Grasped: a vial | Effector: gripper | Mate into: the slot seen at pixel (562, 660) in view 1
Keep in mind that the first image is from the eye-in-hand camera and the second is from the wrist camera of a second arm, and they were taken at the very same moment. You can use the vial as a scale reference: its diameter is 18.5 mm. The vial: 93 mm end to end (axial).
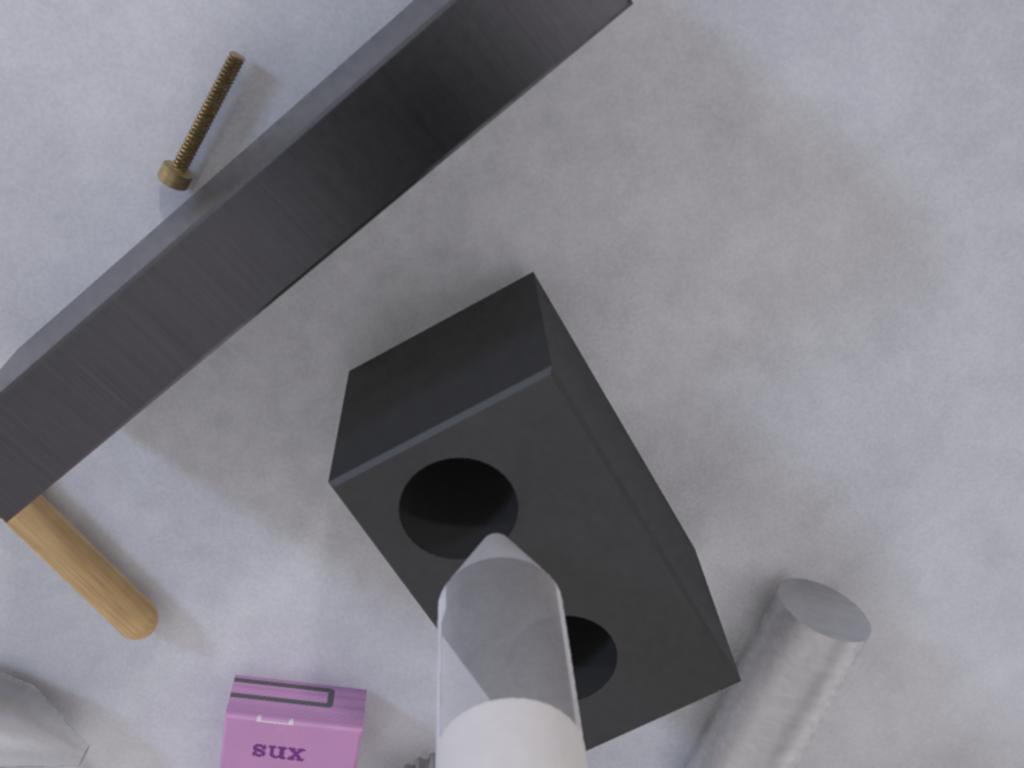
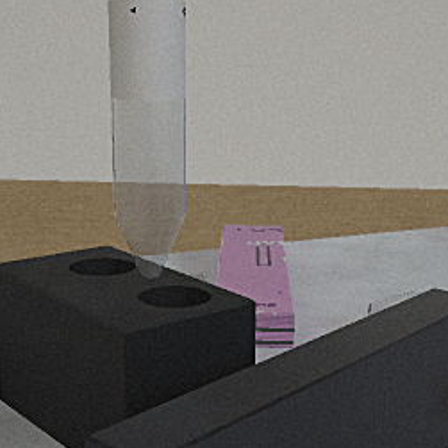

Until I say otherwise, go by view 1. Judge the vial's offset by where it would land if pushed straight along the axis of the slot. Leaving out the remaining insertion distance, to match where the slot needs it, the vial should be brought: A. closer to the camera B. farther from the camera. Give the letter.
B

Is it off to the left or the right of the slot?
left

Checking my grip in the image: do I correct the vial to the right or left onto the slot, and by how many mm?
Right, 9.1 mm
